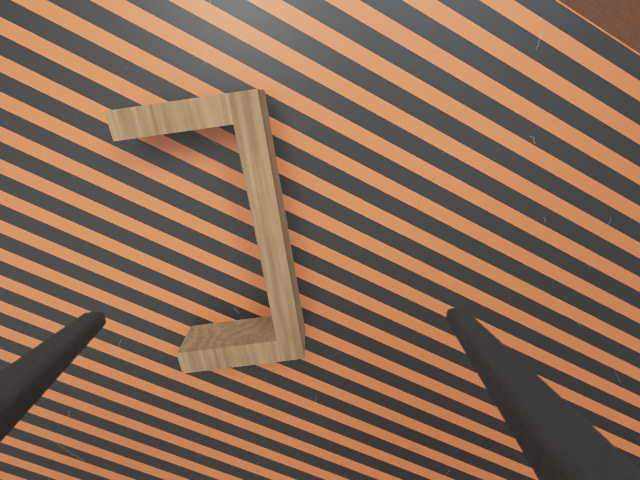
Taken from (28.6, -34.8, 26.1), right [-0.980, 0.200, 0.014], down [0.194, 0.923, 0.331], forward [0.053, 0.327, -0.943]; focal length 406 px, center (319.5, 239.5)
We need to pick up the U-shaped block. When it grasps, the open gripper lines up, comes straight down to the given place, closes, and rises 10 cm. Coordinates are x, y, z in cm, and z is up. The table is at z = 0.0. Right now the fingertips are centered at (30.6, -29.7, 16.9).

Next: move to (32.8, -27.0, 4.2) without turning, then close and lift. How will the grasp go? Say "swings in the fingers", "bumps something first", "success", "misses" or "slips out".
misses
